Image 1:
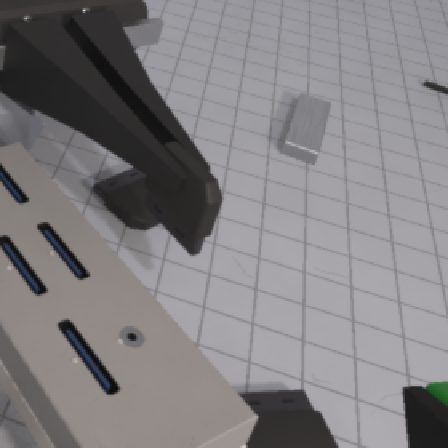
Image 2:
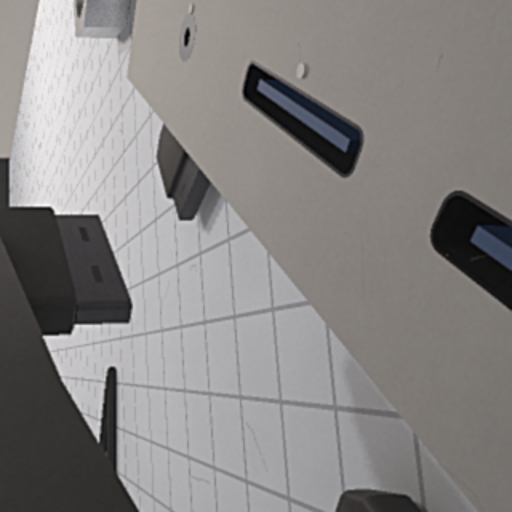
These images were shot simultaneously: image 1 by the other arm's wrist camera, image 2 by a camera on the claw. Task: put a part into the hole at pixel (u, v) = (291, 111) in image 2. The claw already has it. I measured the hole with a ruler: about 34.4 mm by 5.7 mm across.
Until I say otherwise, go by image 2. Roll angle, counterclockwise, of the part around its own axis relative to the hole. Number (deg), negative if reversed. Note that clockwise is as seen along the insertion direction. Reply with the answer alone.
-2
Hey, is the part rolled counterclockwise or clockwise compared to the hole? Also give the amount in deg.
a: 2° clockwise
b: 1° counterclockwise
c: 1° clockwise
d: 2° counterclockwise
a
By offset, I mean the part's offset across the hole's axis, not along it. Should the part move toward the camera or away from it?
toward
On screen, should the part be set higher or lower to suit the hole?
higher
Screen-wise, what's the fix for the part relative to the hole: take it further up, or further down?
Take it further up on the screen.
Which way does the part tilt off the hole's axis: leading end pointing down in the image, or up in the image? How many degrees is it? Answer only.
1° up
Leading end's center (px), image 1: (170, 227)
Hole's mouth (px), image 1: (62, 250)
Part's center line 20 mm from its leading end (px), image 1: (181, 191)
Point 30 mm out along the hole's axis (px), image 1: (73, 196)
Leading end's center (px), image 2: (112, 263)
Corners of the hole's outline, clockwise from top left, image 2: (249, 61), (365, 133), (349, 178), (241, 95)
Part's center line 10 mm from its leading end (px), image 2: (63, 264)
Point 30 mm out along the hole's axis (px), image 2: (82, 108)
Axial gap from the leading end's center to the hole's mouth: 17 mm
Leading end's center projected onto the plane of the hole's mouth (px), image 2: (194, 263)
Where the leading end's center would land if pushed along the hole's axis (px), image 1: (161, 256)
